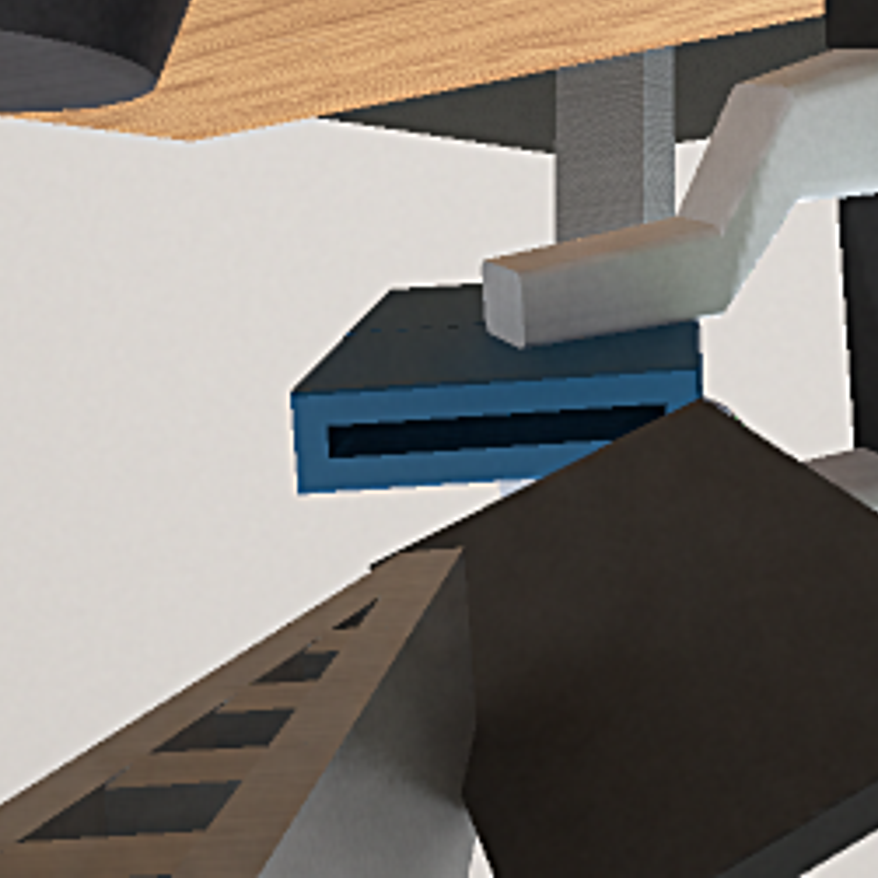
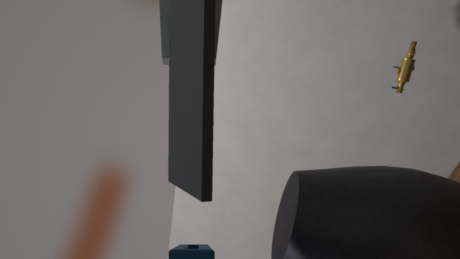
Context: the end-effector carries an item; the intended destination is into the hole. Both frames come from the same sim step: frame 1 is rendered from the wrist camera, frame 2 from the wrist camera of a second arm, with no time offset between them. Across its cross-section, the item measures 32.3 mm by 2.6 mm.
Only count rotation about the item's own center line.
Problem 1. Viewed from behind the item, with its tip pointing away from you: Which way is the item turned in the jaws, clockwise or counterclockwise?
counterclockwise
